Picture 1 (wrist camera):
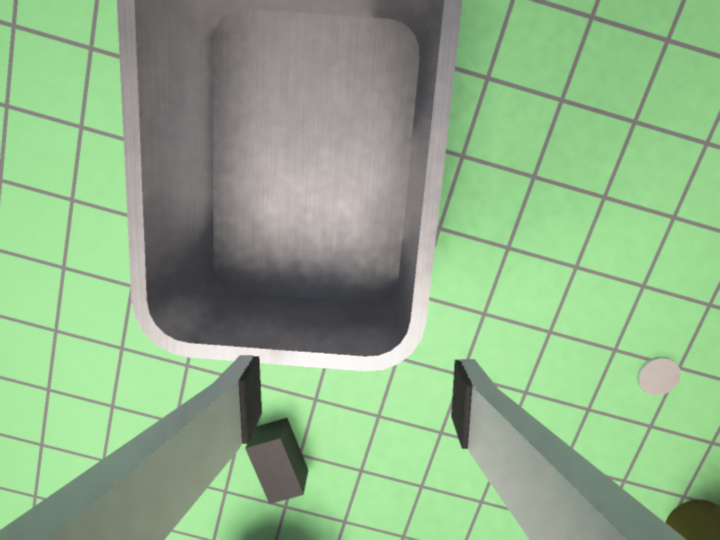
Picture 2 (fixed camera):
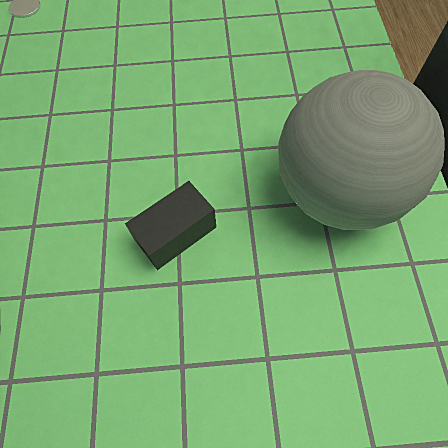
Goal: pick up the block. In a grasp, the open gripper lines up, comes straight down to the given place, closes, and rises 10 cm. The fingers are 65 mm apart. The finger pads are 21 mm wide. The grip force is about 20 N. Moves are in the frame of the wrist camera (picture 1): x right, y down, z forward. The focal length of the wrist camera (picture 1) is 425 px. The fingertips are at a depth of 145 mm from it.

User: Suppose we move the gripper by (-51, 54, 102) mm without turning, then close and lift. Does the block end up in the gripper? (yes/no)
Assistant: yes
